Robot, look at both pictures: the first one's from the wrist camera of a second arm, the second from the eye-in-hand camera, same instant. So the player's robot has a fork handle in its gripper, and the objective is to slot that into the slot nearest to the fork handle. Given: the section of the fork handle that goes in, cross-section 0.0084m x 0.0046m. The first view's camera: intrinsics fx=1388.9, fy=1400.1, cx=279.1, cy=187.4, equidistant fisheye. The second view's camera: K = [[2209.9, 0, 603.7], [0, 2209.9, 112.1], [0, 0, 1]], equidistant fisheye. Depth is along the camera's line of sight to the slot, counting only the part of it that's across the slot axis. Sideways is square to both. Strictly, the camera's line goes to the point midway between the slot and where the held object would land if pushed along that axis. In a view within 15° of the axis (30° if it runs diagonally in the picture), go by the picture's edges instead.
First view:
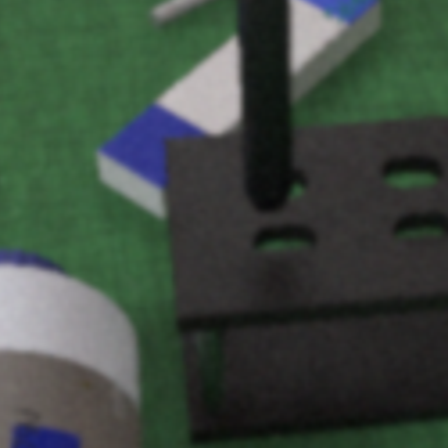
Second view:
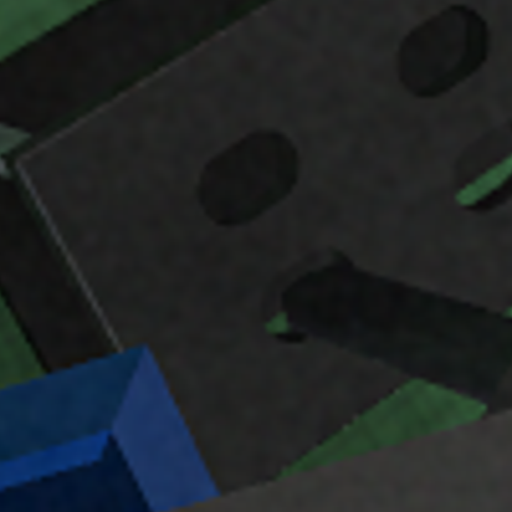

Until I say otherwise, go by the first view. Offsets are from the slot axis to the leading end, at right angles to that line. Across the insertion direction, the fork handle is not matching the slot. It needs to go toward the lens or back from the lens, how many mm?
Toward the lens, 2.9 mm.

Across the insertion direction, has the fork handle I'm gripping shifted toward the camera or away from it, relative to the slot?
It has shifted away from the camera.

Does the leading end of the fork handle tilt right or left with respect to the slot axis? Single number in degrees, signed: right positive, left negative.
0.1
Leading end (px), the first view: (269, 206)
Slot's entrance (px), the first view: (284, 241)
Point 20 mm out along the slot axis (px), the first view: (283, 161)
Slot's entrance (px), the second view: (309, 295)
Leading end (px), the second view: (303, 291)
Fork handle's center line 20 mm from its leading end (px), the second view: (398, 325)
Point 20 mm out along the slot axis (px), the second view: (404, 331)
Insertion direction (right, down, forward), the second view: [-0.55, -0.10, 0.83]
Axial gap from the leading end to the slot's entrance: 5.8 mm
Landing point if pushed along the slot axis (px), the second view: (278, 282)
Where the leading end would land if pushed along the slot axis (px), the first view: (270, 229)
